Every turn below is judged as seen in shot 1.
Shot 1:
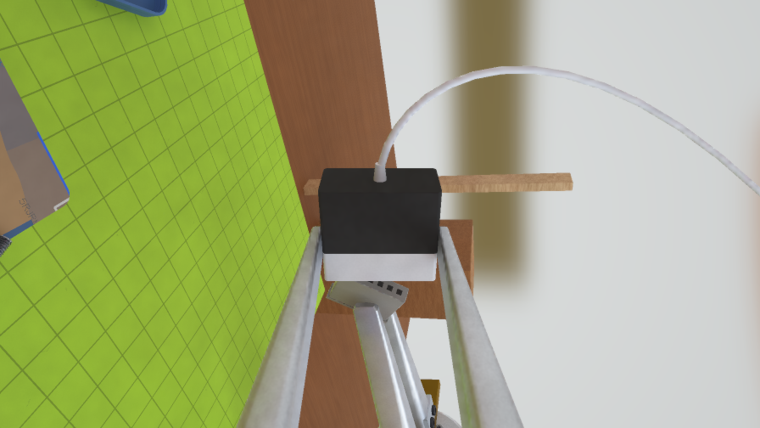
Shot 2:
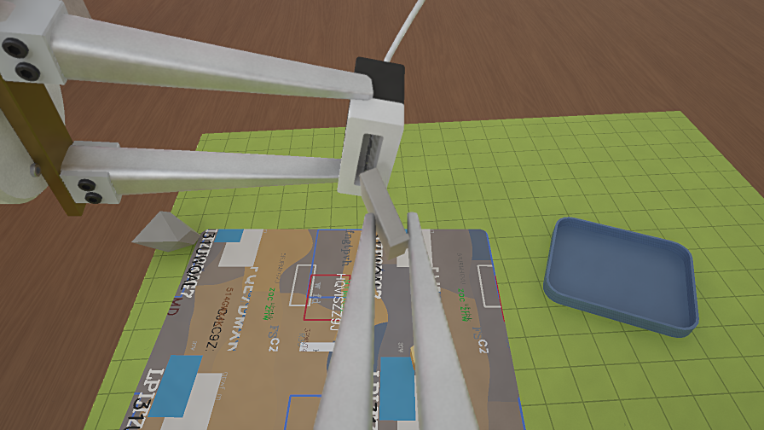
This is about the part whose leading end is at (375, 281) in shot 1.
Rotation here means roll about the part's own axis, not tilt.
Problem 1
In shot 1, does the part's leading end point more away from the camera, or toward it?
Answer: toward
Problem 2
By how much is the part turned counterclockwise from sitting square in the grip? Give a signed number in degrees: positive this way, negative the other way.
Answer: 2.6
